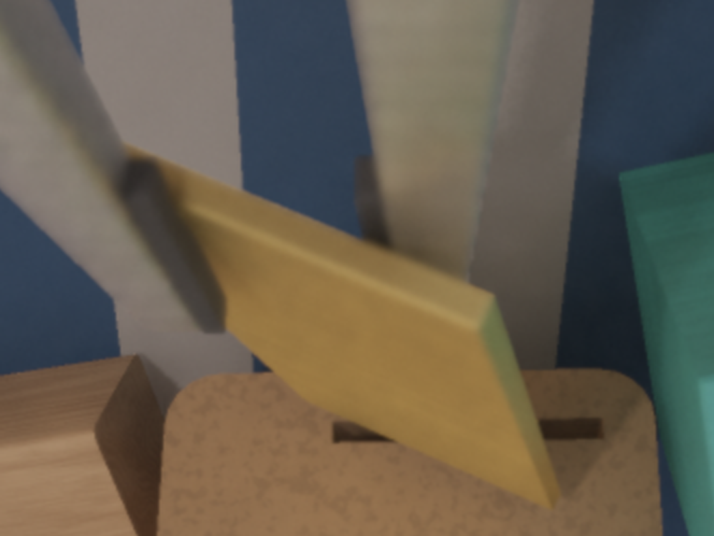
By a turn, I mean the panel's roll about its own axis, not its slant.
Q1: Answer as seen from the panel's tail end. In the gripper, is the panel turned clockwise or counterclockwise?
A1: clockwise
